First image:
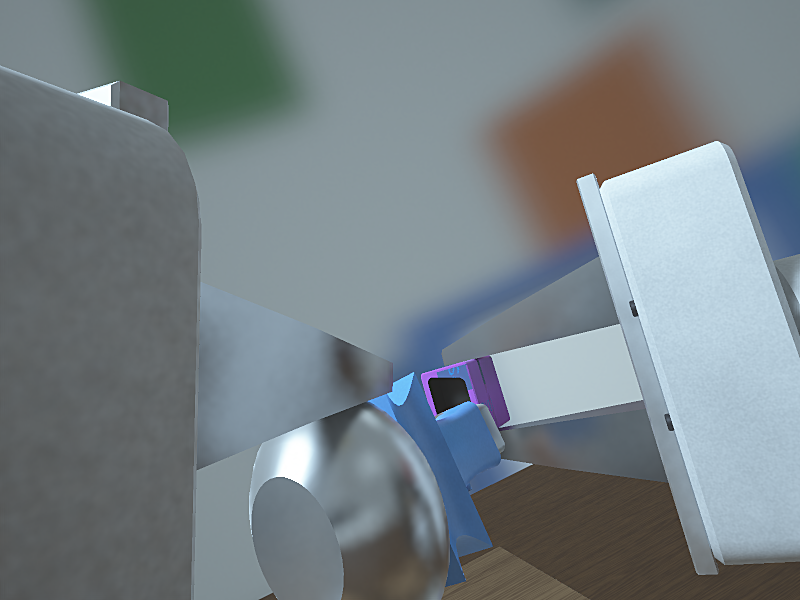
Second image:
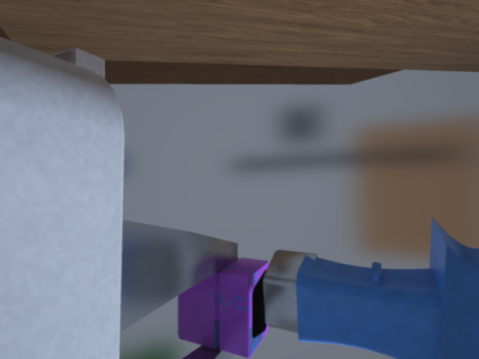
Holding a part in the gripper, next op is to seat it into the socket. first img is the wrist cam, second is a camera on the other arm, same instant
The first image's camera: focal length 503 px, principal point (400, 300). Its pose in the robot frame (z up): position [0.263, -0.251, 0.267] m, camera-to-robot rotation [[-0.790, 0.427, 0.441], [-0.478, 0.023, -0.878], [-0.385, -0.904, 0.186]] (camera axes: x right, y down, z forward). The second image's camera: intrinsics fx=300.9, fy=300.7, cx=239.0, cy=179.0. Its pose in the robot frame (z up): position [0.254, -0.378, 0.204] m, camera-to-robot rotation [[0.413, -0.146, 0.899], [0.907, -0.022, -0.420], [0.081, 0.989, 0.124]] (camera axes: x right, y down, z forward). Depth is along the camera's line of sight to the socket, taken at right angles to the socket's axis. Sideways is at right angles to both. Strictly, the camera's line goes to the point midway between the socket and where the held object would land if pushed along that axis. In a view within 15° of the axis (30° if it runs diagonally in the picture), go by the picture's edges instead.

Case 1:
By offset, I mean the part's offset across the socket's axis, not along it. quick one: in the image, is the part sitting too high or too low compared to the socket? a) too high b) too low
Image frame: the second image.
a
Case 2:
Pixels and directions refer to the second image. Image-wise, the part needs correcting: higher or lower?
Lower
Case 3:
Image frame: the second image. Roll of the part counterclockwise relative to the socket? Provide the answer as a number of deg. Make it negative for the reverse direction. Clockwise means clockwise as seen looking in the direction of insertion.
+10
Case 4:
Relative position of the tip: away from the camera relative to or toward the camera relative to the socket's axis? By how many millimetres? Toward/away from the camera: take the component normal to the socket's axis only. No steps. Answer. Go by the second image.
Toward, 13.4 mm
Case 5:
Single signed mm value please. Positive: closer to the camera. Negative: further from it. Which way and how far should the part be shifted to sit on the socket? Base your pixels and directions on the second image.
-13.4
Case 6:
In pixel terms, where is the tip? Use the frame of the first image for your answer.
(479, 432)
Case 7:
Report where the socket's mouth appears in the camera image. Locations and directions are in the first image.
(452, 404)
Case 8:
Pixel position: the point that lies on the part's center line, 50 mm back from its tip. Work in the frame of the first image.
(406, 477)
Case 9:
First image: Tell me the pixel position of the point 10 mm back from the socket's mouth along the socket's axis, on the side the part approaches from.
(440, 409)
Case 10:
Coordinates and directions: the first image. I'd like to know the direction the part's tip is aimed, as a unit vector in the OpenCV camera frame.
[0.49, 0.01, 0.87]
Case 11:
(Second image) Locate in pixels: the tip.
(271, 290)
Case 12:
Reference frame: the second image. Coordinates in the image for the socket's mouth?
(259, 306)
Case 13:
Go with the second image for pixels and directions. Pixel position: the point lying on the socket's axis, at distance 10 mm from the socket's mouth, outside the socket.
(288, 311)
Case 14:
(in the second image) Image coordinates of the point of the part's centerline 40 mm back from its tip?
(427, 317)
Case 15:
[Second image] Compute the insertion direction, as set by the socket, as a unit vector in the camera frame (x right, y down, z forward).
[-0.91, -0.01, 0.42]
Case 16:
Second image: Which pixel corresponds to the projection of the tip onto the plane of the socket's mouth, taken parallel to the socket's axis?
(248, 286)
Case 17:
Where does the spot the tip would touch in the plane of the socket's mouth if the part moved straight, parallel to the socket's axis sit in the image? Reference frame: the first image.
(486, 427)
